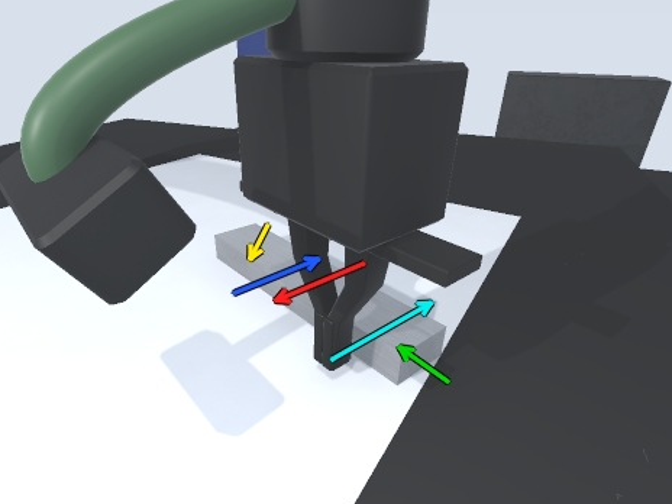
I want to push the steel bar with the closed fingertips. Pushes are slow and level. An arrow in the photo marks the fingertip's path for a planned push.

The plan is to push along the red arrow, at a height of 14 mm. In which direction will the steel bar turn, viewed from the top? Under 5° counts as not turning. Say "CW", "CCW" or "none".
CW
